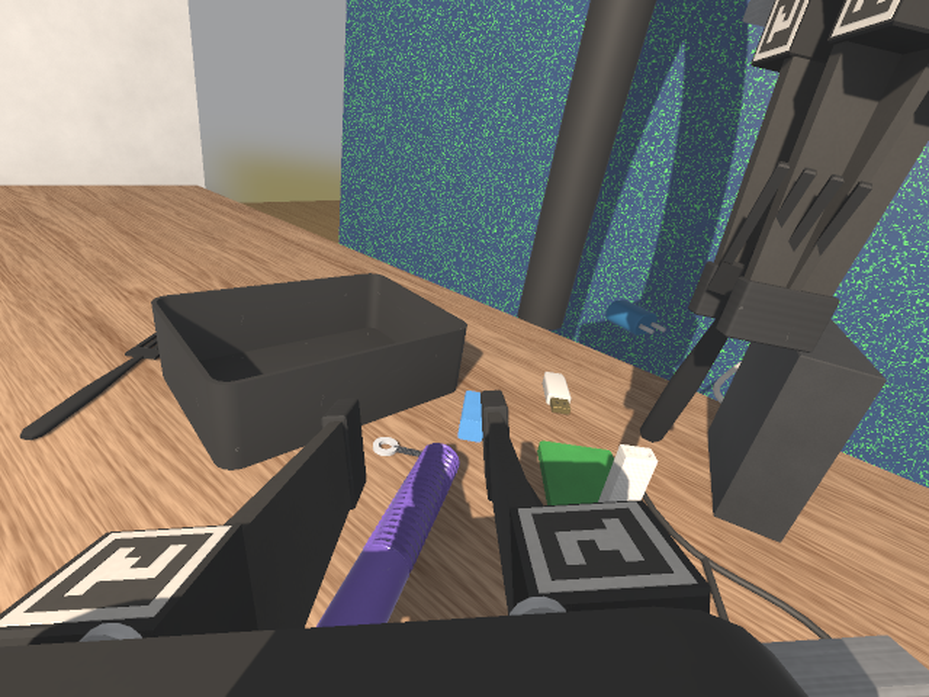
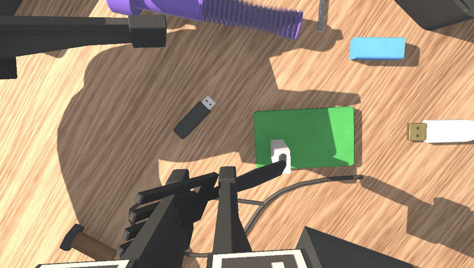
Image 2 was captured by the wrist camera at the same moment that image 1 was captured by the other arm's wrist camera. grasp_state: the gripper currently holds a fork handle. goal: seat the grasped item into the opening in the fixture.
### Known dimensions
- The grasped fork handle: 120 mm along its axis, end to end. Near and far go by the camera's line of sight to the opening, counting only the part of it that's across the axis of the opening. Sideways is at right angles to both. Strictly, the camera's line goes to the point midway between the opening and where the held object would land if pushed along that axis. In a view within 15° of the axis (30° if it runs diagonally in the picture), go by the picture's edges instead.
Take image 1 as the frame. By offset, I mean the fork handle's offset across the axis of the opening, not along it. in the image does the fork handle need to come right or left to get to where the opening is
left
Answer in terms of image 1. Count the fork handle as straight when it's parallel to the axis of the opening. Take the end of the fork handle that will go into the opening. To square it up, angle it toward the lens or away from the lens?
Toward the lens
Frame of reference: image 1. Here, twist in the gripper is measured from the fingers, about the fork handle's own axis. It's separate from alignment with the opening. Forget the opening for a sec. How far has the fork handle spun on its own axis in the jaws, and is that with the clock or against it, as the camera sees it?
28.3 degrees with the clock
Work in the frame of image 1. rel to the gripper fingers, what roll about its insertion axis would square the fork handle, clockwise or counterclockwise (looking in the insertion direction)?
counterclockwise
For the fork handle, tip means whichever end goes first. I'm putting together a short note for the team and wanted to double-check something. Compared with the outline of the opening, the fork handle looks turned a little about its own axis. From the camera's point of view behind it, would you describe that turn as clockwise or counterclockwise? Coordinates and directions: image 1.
Clockwise
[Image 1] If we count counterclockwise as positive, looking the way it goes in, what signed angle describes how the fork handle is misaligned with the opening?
-26.3°
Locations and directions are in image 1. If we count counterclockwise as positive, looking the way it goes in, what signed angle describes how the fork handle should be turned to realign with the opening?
26.3°
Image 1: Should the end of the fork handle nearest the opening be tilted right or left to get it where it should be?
right
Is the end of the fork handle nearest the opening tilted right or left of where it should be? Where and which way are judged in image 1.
left
